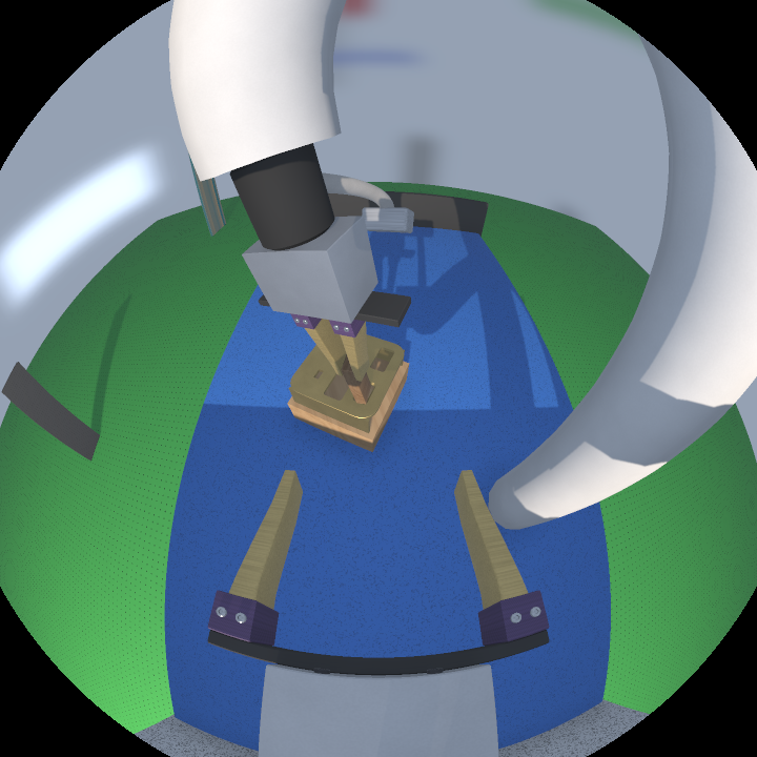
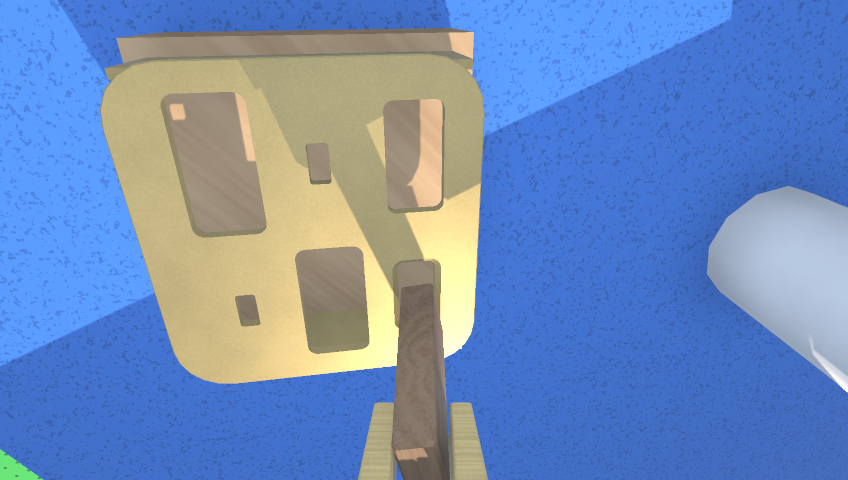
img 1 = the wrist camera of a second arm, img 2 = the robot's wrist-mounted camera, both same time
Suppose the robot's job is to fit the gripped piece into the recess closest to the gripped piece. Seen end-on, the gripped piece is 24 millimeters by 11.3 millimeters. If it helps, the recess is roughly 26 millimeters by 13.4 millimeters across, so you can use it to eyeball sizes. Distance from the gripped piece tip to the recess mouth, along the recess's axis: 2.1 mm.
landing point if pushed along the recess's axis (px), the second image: (421, 305)
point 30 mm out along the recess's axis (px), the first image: (363, 375)
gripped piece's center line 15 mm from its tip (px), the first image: (361, 387)
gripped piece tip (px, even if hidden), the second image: (422, 308)
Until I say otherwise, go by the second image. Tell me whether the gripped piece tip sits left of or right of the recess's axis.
right
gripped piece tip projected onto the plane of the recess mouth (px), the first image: (364, 395)
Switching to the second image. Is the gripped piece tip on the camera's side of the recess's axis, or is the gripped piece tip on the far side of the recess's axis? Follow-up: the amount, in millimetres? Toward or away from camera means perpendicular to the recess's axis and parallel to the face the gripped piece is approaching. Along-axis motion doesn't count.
5 mm to the far side
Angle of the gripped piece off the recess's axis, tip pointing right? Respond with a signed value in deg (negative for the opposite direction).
9.6
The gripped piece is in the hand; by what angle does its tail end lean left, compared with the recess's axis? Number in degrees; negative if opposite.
9.6
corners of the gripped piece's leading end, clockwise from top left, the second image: (403, 287), (430, 283), (440, 328), (415, 332)
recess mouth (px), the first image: (364, 391)
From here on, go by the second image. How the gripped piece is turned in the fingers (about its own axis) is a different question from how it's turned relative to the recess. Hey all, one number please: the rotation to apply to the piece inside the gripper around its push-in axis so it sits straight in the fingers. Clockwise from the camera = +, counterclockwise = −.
10.4°
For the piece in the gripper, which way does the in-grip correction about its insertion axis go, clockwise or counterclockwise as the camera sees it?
clockwise
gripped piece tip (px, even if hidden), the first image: (364, 394)
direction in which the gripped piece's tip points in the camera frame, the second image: [0.00, -0.54, 0.84]
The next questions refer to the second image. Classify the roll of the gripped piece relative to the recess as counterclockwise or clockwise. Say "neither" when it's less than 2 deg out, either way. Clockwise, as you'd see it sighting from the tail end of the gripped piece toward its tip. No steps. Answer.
counterclockwise
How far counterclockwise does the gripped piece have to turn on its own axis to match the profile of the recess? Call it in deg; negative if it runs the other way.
-10.4
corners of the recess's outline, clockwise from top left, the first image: (364, 380), (374, 384), (365, 403), (353, 398)
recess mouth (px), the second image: (417, 295)
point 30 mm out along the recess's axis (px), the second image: (430, 349)
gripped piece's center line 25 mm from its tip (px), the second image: (422, 361)
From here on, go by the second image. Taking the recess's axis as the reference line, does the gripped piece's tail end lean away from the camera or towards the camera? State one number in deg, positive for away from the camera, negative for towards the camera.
4.6
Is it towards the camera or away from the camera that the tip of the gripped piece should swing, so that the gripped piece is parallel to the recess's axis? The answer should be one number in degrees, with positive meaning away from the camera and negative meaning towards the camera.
4.6
